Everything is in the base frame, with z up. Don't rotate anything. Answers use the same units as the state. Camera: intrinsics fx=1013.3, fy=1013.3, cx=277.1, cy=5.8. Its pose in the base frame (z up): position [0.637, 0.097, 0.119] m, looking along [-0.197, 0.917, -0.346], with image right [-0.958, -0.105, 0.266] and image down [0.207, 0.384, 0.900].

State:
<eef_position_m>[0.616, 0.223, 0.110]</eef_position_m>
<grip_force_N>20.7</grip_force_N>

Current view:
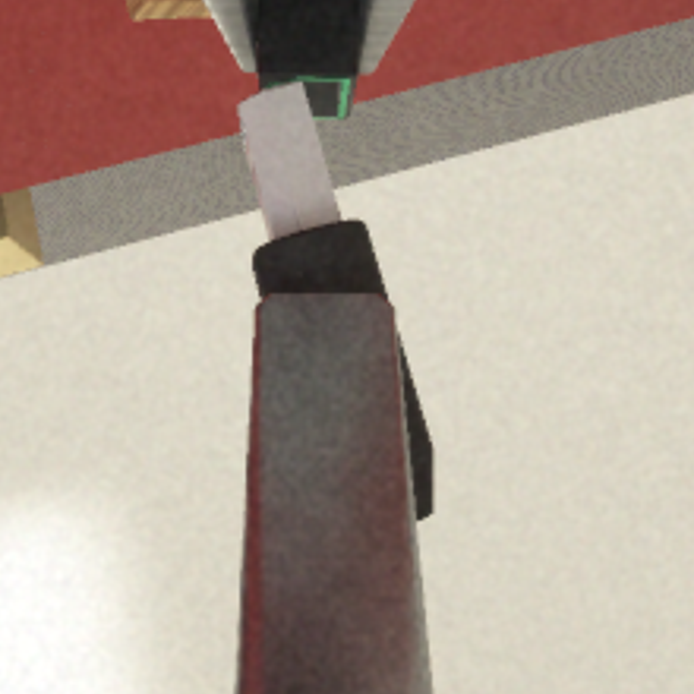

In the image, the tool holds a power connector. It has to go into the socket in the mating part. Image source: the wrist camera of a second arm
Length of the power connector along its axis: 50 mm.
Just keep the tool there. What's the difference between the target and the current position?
[0.000, 0.000, 0.000]
